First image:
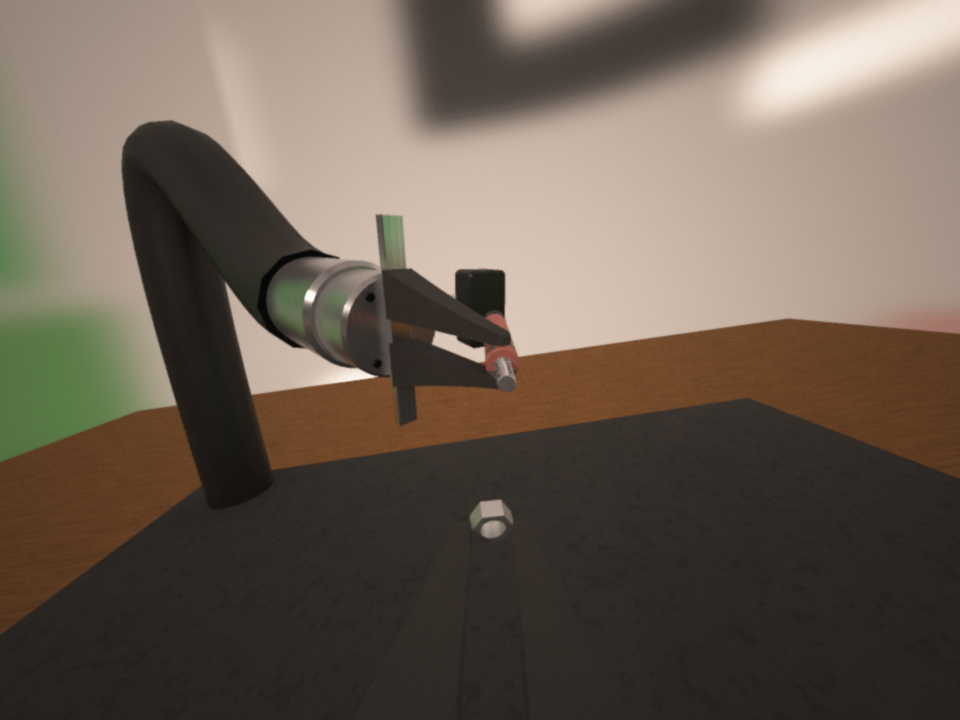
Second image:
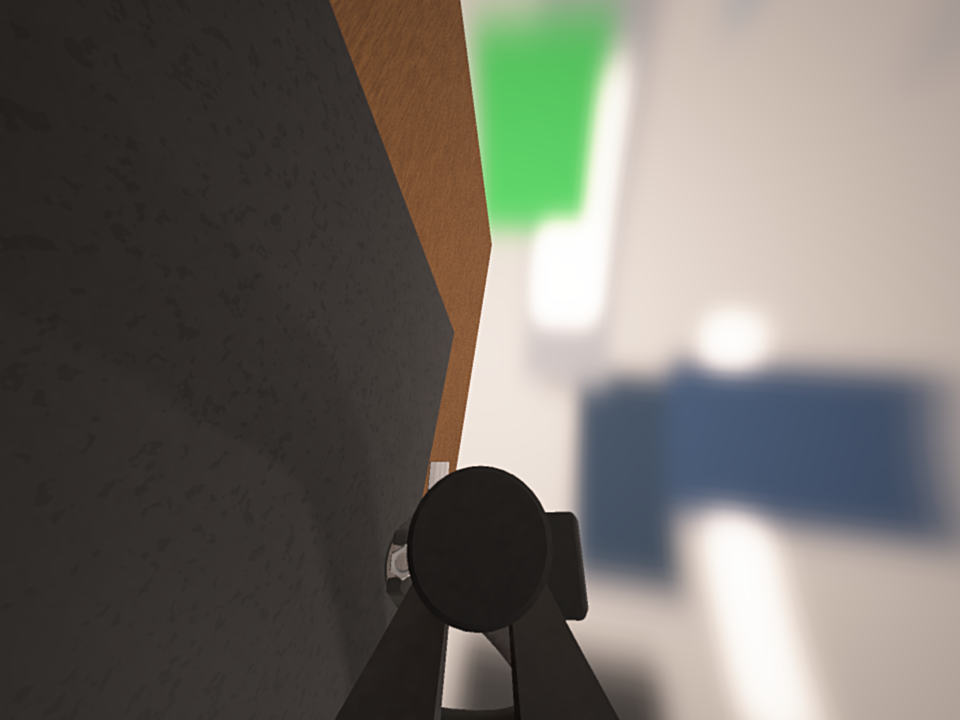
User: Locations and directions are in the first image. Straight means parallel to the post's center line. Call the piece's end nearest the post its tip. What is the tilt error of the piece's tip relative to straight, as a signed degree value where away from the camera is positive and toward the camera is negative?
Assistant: -9.0°
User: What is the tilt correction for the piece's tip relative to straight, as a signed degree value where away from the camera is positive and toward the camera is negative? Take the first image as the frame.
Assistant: +9.0°
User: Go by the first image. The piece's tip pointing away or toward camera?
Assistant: toward
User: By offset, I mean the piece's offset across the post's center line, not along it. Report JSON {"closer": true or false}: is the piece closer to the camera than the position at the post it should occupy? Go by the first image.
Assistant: {"closer": false}
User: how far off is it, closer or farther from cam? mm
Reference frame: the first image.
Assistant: farther, 26.8 mm
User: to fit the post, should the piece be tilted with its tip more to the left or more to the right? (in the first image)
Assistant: right
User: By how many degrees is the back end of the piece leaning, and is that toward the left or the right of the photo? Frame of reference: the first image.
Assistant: 5.1°, toward the right.
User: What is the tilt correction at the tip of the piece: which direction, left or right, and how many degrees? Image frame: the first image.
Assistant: Right, 5.1°
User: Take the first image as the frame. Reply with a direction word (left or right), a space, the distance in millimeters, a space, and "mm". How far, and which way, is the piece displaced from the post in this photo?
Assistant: left 8.6 mm
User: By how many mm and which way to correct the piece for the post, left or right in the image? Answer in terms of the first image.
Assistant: 8.6 mm right
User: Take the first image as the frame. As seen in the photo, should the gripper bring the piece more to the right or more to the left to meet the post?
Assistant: It should bring it more to the right.
